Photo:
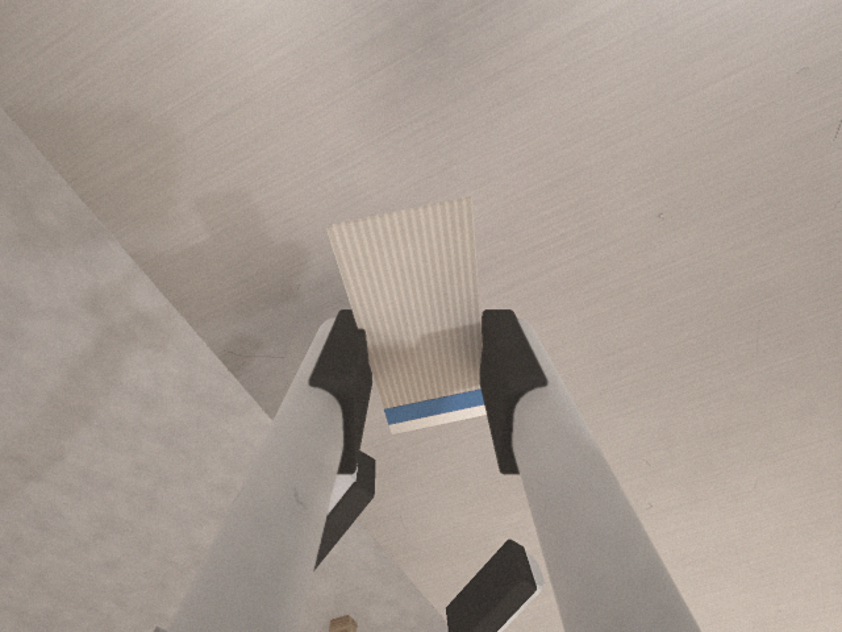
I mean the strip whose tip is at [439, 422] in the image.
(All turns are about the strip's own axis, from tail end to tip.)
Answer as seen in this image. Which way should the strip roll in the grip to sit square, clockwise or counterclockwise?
clockwise
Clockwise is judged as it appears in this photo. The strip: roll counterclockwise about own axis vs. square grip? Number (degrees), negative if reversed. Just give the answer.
9
